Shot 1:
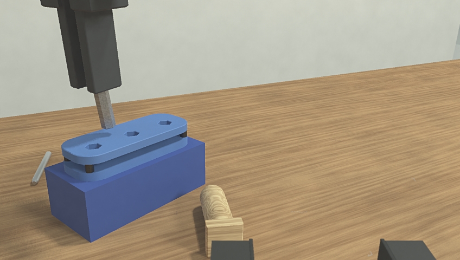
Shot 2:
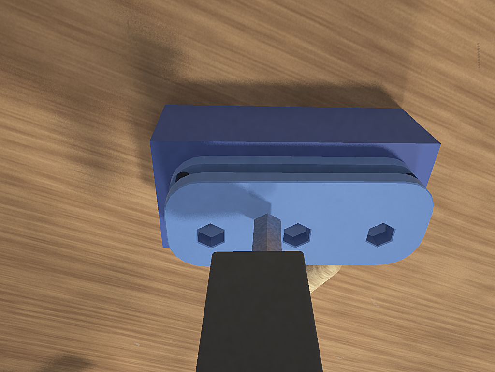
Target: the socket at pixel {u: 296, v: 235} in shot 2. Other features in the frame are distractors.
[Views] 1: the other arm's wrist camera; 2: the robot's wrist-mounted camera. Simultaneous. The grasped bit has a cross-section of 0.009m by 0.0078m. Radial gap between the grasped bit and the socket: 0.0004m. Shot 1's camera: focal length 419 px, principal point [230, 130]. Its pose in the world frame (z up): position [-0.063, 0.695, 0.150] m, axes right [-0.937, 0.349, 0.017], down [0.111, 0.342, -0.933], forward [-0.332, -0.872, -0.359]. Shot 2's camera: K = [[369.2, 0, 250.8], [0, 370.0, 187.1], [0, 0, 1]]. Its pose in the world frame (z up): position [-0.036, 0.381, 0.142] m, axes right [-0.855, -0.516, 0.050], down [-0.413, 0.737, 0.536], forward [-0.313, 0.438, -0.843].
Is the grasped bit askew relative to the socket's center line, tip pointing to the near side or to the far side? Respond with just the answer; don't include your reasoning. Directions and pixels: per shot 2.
far side

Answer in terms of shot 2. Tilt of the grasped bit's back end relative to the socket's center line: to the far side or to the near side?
near side
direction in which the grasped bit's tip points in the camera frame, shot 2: [0.05, -0.48, 0.88]
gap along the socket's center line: 5 mm
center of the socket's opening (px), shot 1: [131, 133]
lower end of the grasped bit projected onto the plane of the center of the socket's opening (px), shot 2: [266, 214]
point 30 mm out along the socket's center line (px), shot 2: [314, 310]
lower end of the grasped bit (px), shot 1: [109, 126]
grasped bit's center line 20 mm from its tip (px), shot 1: [102, 97]
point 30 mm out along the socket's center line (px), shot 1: [128, 88]
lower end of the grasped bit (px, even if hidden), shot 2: [267, 224]

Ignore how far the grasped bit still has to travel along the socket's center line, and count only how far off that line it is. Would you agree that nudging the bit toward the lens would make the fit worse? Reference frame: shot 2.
Yes

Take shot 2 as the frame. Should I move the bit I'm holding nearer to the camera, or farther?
I should move it farther.
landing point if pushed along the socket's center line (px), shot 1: [109, 134]
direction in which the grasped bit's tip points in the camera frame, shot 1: [0.10, 0.91, 0.39]
